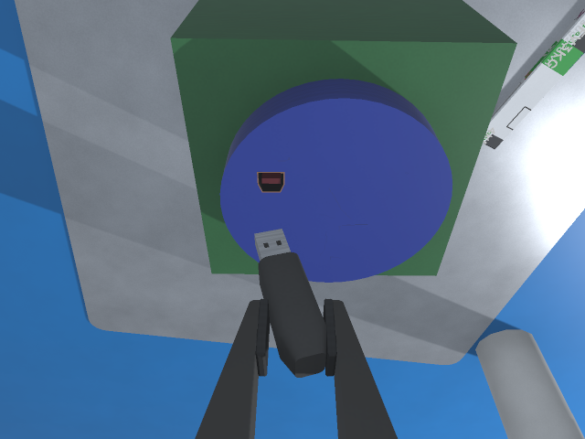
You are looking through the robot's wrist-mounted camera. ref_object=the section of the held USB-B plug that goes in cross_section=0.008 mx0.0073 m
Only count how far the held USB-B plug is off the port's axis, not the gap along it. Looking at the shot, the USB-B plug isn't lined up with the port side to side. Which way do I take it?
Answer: Left
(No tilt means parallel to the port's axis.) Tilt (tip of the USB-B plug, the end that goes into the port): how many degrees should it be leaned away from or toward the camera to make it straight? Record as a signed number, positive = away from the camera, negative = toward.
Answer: -2°
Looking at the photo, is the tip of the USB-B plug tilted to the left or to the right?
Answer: To the left.
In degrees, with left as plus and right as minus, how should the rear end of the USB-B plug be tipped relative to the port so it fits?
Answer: +16°
